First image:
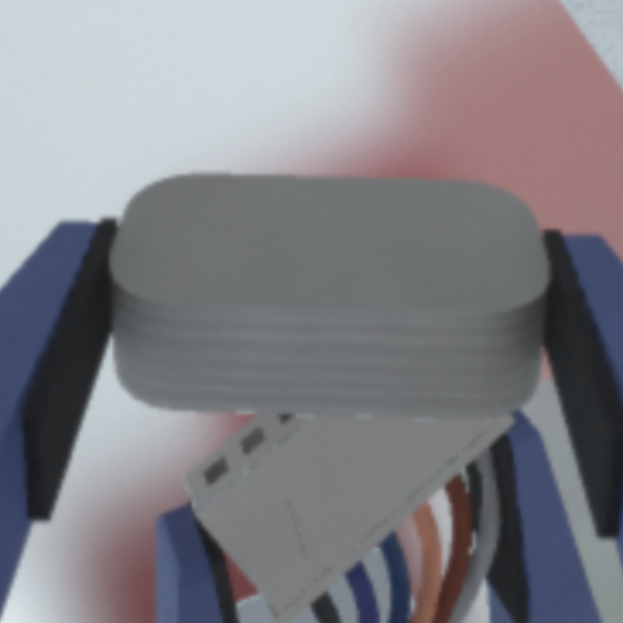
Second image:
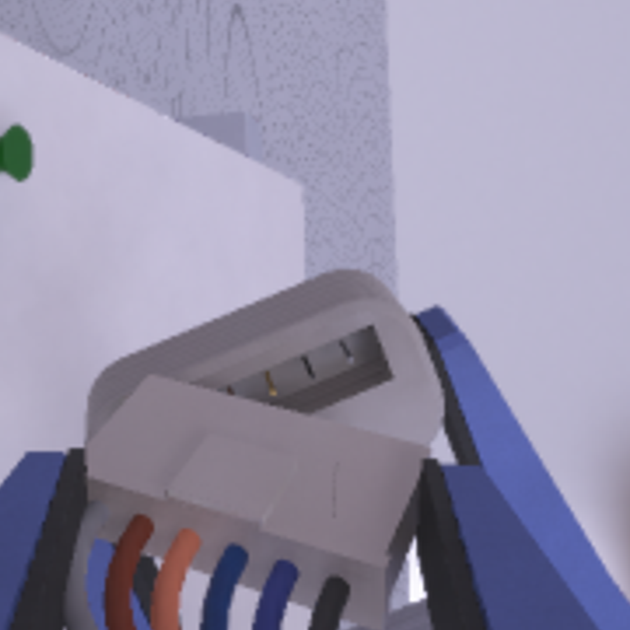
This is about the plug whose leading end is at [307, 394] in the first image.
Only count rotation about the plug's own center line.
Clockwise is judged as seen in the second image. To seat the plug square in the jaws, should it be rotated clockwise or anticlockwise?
Clockwise
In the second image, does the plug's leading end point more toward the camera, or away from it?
Away
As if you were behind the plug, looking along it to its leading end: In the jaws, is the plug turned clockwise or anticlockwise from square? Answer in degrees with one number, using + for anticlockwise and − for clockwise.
2
